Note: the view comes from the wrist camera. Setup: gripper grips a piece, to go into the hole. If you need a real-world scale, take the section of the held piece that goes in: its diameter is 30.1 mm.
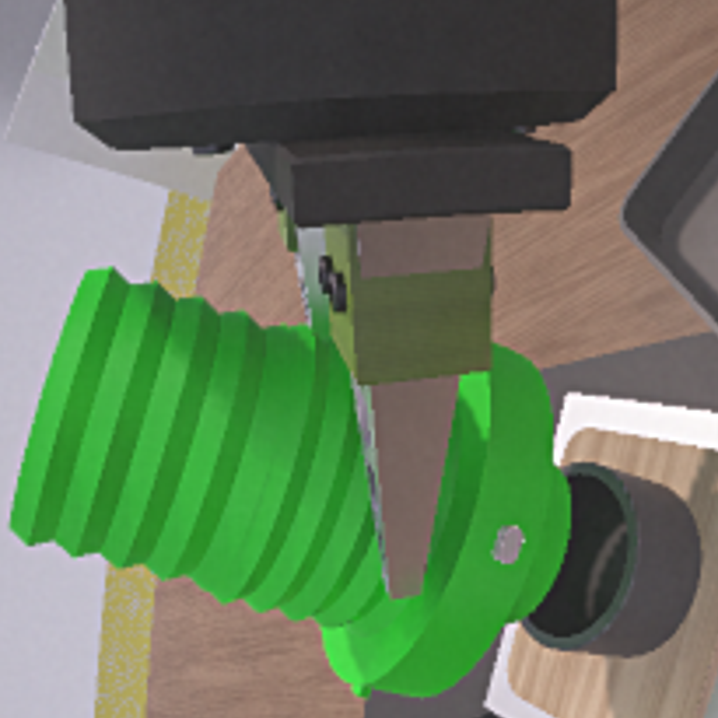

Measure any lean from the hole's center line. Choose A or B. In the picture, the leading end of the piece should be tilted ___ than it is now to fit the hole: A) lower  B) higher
B
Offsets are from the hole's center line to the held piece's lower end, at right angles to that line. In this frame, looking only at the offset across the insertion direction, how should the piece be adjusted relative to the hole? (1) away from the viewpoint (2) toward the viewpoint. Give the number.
1
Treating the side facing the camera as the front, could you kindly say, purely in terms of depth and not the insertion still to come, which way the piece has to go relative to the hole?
Toward the back
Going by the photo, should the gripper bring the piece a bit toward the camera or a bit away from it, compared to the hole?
A bit away from the camera, 3.9 mm.
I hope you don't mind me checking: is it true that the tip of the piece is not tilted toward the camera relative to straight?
No
